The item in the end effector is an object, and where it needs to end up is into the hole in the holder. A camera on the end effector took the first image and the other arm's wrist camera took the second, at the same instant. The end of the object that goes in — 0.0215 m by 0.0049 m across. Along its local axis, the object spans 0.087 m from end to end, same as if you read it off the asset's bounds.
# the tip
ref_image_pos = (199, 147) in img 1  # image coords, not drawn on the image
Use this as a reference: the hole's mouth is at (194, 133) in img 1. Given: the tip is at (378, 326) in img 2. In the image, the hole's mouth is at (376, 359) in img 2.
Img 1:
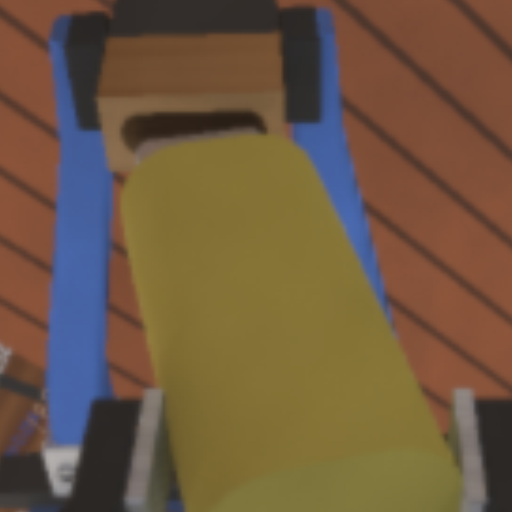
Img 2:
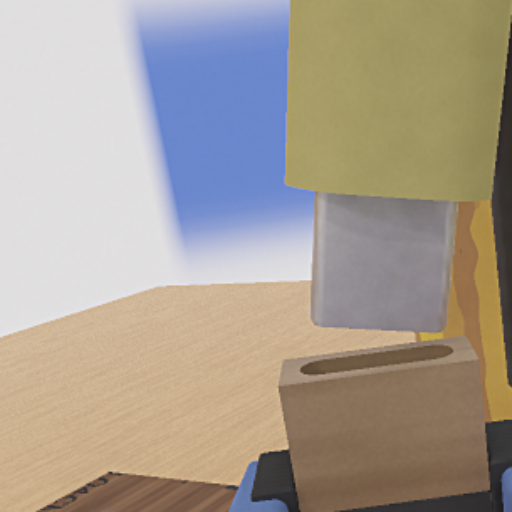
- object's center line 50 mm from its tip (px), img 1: (262, 334)
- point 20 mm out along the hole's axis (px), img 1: (191, 198)
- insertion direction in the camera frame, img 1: [-0.06, -0.71, 0.70]
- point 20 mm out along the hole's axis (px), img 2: (359, 232)
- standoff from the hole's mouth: 5 mm
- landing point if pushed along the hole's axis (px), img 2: (382, 358)
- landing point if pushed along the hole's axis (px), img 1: (199, 130)
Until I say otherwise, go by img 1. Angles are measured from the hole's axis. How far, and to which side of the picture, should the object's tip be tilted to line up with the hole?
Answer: 11° to the right
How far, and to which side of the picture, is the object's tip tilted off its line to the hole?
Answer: 11° to the left
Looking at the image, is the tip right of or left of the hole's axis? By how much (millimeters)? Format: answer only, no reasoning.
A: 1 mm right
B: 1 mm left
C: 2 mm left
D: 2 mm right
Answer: A
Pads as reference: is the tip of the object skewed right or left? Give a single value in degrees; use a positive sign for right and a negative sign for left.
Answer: -15
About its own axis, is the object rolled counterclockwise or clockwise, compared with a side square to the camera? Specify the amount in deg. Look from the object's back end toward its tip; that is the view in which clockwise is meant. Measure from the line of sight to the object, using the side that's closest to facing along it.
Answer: clockwise, 12°
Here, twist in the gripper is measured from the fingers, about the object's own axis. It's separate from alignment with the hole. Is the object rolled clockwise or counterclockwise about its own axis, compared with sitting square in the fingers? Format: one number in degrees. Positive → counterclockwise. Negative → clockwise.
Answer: 0
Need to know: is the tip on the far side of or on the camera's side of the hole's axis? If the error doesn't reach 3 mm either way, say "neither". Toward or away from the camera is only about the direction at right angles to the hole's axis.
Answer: neither
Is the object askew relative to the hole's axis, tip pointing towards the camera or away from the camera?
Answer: away
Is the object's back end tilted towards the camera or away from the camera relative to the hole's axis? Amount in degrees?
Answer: towards, 2°
